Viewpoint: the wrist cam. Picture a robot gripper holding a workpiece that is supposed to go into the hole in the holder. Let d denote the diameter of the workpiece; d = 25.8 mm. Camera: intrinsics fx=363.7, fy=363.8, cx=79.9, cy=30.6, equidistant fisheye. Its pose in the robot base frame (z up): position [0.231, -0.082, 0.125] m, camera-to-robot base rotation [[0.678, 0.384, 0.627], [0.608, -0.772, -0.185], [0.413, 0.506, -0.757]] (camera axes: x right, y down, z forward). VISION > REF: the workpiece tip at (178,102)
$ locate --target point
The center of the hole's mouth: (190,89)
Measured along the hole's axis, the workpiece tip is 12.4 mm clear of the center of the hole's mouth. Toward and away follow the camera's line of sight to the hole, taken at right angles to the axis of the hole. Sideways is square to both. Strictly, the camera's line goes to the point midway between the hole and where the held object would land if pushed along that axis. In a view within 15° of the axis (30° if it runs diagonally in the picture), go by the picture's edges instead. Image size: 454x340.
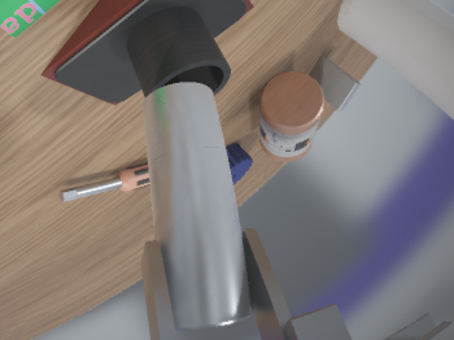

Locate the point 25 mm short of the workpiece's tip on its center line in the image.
(188,168)
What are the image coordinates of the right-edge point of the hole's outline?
(223,73)
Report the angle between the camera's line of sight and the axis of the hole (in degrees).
63 degrees
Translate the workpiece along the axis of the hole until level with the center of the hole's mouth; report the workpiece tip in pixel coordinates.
(166,75)
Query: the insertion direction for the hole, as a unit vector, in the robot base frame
[0.00, 0.30, -0.95]
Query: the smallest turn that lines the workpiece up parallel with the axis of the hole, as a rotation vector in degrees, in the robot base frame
[-9, 8, 2]
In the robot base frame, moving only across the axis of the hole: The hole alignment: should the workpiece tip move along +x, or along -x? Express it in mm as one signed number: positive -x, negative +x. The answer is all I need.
-20
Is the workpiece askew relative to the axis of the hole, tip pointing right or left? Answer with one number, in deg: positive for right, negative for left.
11
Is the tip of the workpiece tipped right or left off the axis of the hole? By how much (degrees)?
right, 11 degrees
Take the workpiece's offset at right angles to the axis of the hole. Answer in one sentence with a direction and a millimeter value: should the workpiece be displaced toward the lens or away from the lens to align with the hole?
It should be displaced 19 mm away from the lens.
